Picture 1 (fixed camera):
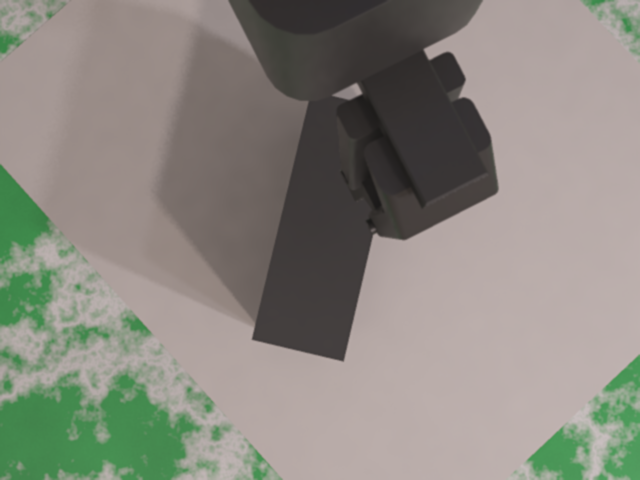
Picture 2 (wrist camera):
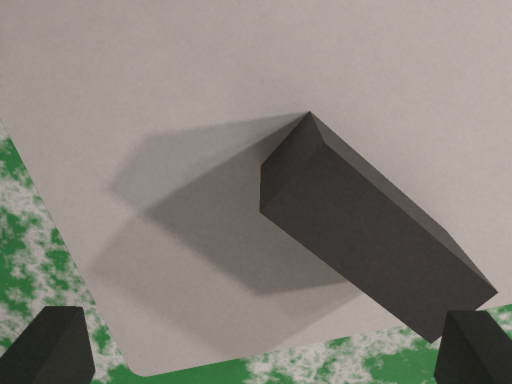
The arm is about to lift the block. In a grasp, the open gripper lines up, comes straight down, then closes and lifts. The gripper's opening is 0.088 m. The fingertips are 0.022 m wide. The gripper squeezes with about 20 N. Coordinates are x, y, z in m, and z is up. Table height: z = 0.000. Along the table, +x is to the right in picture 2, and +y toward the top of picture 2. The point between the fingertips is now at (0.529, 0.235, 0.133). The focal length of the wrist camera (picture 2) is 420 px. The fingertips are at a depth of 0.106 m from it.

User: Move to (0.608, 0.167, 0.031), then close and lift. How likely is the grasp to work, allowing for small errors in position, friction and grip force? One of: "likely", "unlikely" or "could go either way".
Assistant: unlikely
